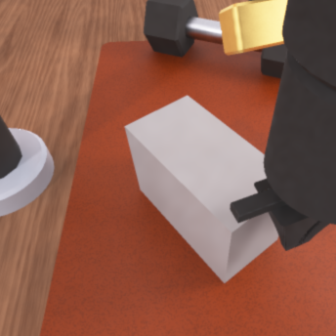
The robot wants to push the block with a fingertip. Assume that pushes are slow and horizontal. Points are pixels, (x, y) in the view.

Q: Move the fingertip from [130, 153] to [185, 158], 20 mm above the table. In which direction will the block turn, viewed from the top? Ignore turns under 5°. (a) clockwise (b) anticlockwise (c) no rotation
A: a
